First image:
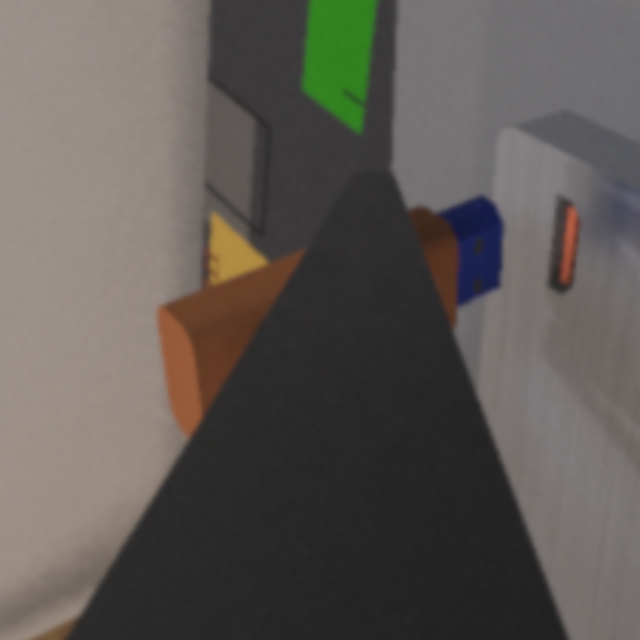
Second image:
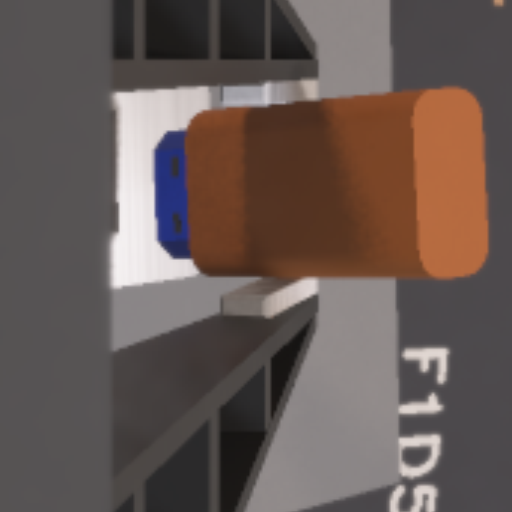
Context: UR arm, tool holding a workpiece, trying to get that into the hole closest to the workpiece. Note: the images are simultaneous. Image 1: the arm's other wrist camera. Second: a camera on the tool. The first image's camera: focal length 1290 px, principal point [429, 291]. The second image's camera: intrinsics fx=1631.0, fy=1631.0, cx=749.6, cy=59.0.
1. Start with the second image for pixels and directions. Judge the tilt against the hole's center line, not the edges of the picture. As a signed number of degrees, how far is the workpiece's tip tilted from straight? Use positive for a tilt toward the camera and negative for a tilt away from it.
+2°
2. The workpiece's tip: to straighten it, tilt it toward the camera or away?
Away, by 2°.
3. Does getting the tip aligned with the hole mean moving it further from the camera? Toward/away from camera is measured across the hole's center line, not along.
No
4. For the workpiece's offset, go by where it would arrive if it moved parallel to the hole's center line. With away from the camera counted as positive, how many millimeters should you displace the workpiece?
-3.3 mm
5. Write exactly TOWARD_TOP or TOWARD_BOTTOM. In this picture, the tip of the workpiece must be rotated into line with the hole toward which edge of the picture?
TOWARD_TOP
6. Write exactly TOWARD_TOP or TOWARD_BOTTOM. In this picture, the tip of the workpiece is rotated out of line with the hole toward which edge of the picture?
TOWARD_BOTTOM
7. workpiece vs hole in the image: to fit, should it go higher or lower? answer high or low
high
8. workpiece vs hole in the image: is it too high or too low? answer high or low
low
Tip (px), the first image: [493, 247]
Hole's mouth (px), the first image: [564, 248]
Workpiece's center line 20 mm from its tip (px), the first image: [365, 301]
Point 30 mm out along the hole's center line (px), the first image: [387, 319]
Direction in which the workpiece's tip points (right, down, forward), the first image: [0.80, -0.34, 0.49]
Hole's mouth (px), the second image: [98, 173]
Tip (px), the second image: [171, 194]
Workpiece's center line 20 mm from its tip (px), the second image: [284, 189]
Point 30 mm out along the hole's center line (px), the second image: [248, 186]
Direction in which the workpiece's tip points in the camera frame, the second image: [-0.80, 0.07, 0.60]
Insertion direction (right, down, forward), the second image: [-0.77, 0.00, 0.64]
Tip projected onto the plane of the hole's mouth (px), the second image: [122, 189]
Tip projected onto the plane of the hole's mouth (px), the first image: [550, 225]
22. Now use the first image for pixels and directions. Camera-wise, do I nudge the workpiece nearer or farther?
nearer
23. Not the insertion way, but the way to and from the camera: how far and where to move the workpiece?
1.0 mm closer to the camera
